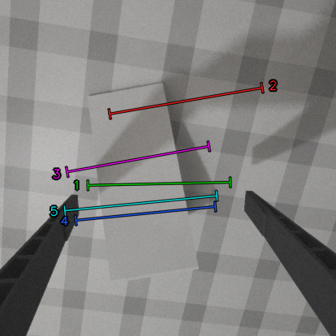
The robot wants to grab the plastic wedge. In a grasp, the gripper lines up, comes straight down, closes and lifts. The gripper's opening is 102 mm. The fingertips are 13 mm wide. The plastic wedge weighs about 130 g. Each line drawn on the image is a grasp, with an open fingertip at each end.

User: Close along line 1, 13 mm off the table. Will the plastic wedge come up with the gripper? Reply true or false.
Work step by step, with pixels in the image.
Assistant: Open fingertips: [87, 185] and [230, 182]
Way in: clear.
The fingers overlap it by 22 mm from their tips.
Width at the pads: 54 mm
Once gripped, the pads press on it about 5° from head-on.
Weight: about 130 g
Center of mass: [143, 190], 3 mm horizontally from the middle of where it's gripped
The pads can hold that.
Answer: true
